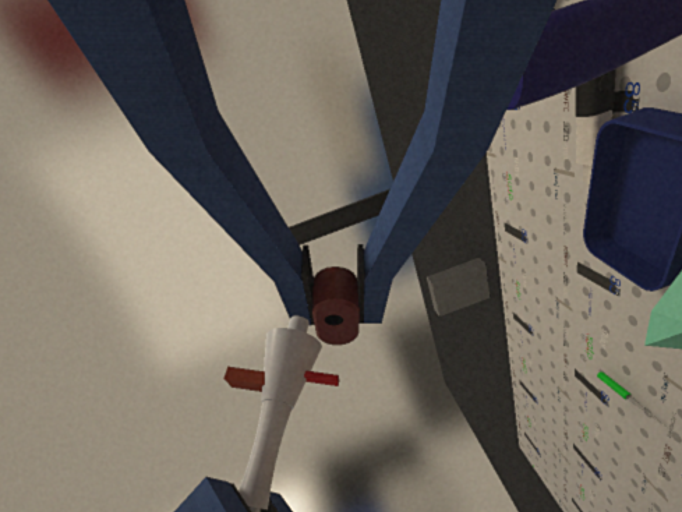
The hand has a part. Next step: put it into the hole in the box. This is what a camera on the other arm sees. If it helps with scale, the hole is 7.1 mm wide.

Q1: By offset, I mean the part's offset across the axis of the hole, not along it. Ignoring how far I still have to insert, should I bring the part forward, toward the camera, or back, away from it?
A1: I should bring it back.
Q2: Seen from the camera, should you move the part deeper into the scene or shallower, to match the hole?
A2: Deeper
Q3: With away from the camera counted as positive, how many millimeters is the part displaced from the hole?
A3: -10.7 mm
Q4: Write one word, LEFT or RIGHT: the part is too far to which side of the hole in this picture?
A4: LEFT
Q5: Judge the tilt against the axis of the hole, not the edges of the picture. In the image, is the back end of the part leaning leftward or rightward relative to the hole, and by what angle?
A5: Leftward, 10°
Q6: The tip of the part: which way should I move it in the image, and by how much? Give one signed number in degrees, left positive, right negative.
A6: 10°
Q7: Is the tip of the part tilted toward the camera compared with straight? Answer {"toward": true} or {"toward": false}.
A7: {"toward": true}
